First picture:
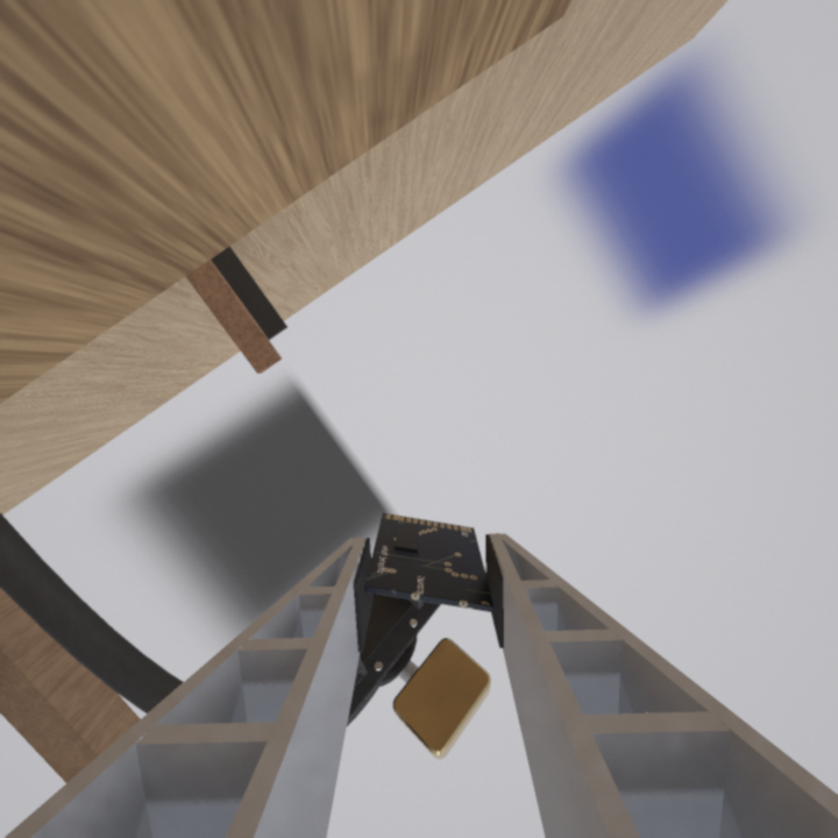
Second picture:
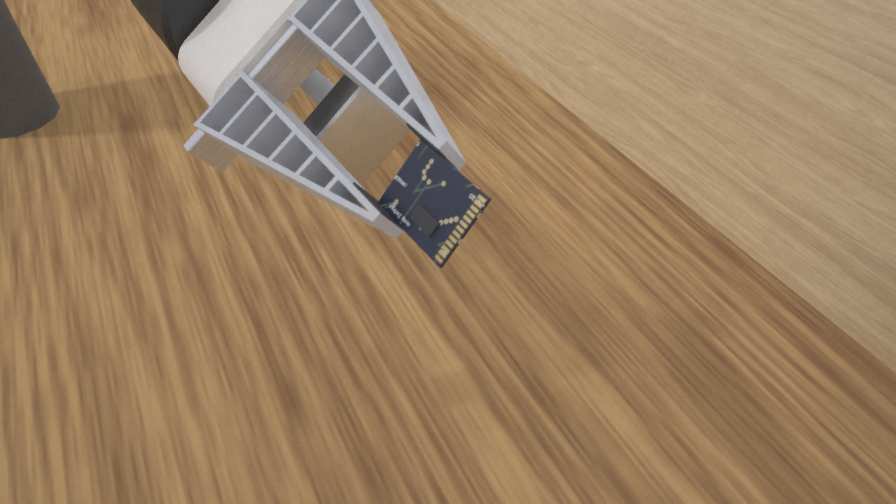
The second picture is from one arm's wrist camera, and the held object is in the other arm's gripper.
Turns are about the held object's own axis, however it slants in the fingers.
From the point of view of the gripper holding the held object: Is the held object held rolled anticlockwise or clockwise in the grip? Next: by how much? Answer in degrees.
Clockwise, 12°

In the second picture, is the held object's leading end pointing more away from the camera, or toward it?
Toward

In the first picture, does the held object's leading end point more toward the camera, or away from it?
Away
